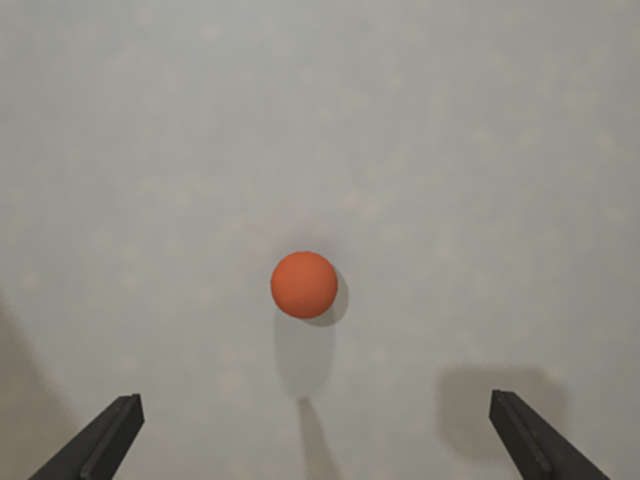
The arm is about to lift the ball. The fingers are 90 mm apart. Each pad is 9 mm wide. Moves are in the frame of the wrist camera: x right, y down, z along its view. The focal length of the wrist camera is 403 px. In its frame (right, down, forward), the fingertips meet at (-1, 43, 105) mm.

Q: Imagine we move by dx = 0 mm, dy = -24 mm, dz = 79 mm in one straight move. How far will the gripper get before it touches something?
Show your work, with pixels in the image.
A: Path of the gripper's tip: (316, 404) to (317, 280)
Height above the table: 122 mm to 39 mm
Nothing is in the way.
Answer: All the way
